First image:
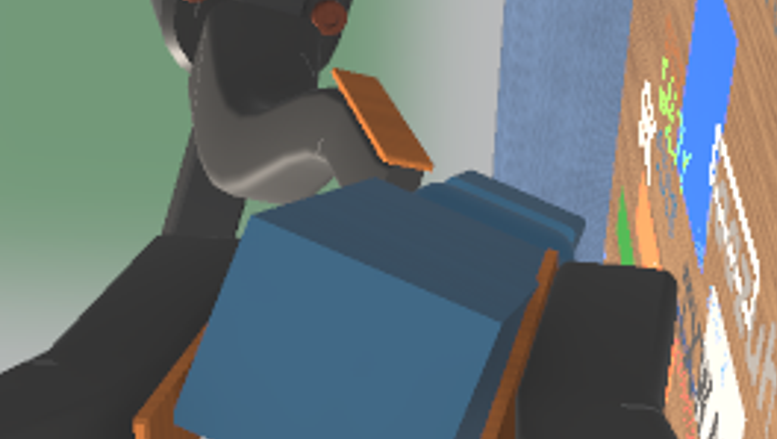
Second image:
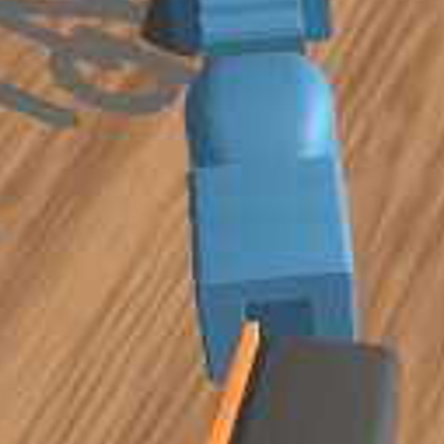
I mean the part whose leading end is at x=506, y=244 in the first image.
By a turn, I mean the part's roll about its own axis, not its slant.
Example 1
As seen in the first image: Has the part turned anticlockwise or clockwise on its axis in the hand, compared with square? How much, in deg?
19° clockwise

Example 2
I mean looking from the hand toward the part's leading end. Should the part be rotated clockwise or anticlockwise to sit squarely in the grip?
anticlockwise

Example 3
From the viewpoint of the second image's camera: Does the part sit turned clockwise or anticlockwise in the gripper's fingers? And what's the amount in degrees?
19° anticlockwise
